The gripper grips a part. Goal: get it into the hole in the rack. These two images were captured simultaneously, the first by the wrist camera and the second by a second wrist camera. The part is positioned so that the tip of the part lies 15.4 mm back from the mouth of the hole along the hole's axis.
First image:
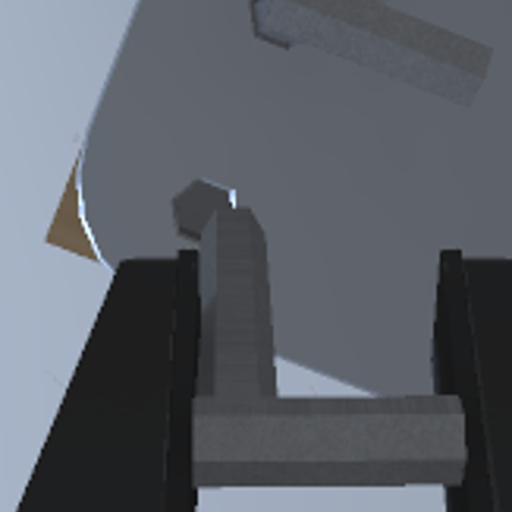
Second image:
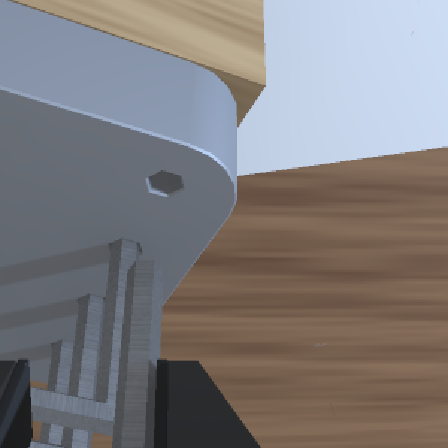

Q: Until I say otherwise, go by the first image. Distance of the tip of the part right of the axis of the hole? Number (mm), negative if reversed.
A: +1.9
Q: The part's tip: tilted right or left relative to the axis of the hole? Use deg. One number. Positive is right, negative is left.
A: +1
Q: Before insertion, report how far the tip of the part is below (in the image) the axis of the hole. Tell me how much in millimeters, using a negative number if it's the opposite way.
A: 0.0
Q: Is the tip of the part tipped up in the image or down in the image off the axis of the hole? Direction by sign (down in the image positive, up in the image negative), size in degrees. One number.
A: -12
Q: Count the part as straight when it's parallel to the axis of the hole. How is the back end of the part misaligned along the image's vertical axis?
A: Tilted down
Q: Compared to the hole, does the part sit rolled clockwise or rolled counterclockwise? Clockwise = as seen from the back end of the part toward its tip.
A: counterclockwise
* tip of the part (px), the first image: x=233, y=233
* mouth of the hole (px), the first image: x=204, y=212
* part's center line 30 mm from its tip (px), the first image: x=236, y=400
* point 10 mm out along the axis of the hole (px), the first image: x=206, y=225
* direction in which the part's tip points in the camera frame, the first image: [-0.02, -0.21, 0.98]
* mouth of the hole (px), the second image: x=165, y=184
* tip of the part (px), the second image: x=145, y=270
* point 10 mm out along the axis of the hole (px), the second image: x=161, y=238
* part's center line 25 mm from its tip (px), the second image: x=135, y=420
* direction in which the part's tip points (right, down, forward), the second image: [0.02, -0.66, 0.75]
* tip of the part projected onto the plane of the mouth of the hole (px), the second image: x=152, y=183
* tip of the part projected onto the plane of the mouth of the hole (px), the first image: x=227, y=212
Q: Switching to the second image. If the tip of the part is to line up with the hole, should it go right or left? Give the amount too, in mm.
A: right, 1.9 mm
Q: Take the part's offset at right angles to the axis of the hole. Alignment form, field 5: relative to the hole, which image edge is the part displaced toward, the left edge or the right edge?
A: Left edge
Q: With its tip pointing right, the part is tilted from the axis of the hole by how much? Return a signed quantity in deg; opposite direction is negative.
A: -1
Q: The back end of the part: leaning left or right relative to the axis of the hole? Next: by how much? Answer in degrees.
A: right, 1 degree
